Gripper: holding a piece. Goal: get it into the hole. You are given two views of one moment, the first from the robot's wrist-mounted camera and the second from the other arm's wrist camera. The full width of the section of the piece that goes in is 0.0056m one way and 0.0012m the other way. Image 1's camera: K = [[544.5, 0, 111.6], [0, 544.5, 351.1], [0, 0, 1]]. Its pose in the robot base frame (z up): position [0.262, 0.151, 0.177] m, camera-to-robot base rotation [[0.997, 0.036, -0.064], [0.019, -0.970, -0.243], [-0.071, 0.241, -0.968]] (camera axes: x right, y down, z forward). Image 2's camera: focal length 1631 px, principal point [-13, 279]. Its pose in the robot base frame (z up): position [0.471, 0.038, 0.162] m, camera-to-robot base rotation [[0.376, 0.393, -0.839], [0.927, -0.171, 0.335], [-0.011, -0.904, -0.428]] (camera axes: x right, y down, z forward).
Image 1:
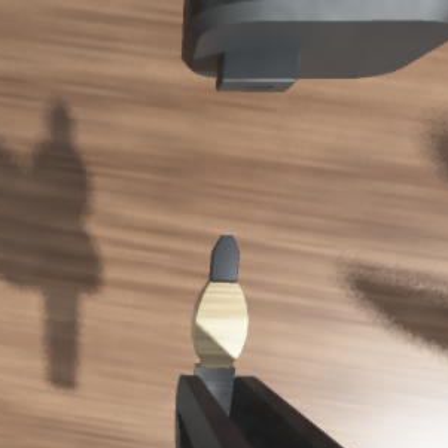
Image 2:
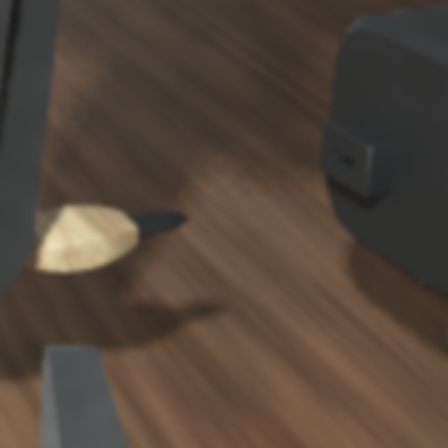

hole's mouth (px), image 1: [254, 87]
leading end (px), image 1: [227, 235]
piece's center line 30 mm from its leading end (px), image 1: [213, 380]
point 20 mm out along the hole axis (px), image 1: [245, 206]
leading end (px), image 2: [184, 216]
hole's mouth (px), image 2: [343, 159]
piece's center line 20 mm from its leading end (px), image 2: [60, 240]
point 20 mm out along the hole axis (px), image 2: [226, 179]
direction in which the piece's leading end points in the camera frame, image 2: [0.93, -0.19, 0.30]
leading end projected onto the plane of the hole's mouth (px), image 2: [332, 190]
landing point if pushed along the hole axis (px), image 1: [237, 94]
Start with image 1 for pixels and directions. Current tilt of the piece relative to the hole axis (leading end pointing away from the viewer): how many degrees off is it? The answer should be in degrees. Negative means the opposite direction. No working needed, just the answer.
-1
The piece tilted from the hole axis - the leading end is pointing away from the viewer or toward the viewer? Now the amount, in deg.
toward, 1°
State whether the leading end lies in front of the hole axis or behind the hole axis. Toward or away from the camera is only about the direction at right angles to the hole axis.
behind
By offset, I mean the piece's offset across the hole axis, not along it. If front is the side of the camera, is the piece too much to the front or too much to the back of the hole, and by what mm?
Too much to the back, 5.4 mm.
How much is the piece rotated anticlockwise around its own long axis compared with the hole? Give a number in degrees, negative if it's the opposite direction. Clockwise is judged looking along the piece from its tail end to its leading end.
-4
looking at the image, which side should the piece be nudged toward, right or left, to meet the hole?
right
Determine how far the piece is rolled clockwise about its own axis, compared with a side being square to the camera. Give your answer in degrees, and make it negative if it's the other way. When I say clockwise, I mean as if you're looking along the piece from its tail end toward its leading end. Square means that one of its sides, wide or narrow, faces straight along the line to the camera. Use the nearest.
12
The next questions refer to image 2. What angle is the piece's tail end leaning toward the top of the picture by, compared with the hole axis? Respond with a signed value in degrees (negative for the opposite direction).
-1
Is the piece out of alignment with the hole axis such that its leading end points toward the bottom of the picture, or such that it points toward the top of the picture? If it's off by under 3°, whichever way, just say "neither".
neither
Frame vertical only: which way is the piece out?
Toward the bottom
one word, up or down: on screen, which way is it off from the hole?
down
